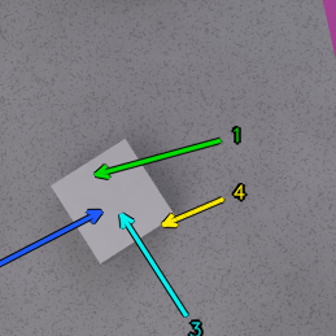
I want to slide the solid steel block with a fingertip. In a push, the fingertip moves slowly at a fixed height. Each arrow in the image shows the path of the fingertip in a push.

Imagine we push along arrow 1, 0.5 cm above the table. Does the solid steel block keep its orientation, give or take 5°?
No
